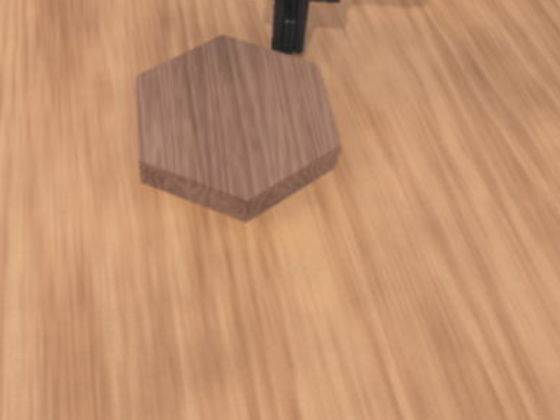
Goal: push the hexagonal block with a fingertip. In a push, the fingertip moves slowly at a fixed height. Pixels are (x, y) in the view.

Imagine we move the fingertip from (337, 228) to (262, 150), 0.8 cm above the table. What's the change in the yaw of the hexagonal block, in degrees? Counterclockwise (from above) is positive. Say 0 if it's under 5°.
0
